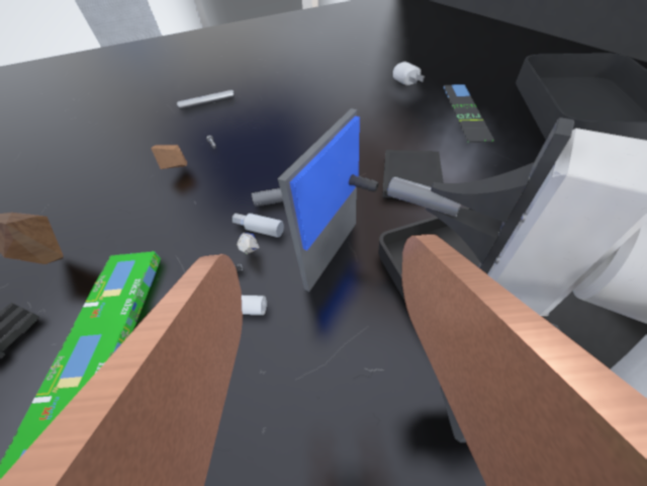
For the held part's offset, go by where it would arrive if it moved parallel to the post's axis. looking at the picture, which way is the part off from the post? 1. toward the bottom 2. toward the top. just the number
2
